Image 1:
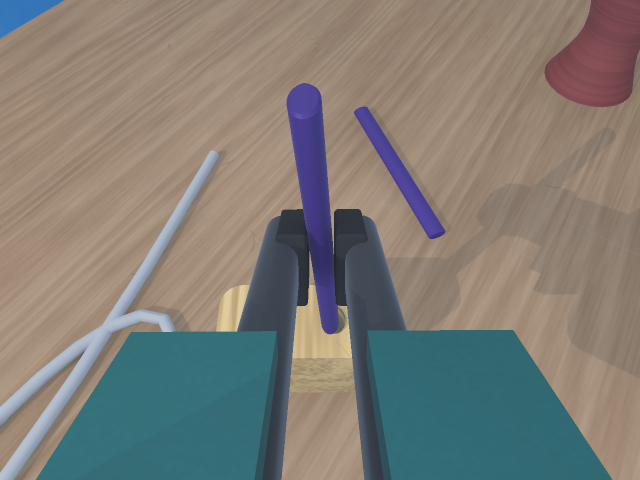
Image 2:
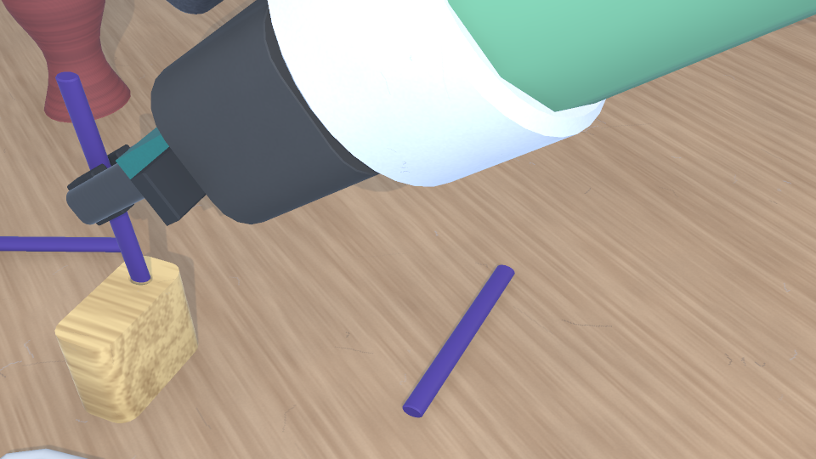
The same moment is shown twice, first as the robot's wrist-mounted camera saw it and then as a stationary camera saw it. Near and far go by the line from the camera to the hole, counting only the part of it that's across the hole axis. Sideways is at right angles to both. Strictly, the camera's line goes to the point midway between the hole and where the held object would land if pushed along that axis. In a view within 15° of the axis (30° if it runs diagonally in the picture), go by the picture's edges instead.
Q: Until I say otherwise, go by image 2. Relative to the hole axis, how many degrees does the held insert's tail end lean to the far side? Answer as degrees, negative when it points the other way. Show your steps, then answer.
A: If it were straight, the held insert would be seen about 52° from end-on
It's seen about 50° from end-on
Its tail end leans 52 - 50 = 2° to the near side, so its tip points to the far side
Final answer: -2

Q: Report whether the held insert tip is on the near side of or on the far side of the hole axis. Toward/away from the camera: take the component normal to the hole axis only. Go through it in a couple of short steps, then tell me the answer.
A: Image 2: tip at (140, 277), hole at (140, 278)
Image 1: tip at (330, 322), hole at (335, 319)
Let g be the gap along the axis, d the offset away from image 2's camera, and s the offset to the right in image 2
s ≈ 0.1 mm
In image 2 it looks 0.1 mm out along the axis: 0.79 g + 0.61 d = 0.1
In image 1 it looks -1.5 mm across the axis (right is positive): 0.62 d + 0.79 s = -1.5
Solving: g = 2.1 mm, d = -2.5 mm
Final answer: near side

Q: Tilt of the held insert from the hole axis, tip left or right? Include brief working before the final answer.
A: Tip at (140, 277)
50 mm back along its center line: (97, 160)
If it were straight, that would be at (104, 155)
The difference has a component of 7.9 px left
At about 3.37 px/mm, that's 7.9 / 3.37 = 2.3 mm
Its tail end leans asin(2.3 / 50) = 3° that way, so its tip points right
Final answer: right

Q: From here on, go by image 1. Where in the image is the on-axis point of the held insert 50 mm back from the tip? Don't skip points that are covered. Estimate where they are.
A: (318, 221)

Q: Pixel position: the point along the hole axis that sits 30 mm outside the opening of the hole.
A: (338, 268)

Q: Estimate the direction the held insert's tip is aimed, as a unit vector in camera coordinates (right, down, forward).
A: [0.06, 0.55, 0.83]

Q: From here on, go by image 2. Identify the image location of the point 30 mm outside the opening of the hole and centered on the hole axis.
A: (119, 208)

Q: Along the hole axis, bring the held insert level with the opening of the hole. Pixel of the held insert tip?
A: (142, 282)

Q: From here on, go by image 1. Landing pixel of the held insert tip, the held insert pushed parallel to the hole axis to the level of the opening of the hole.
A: (330, 325)
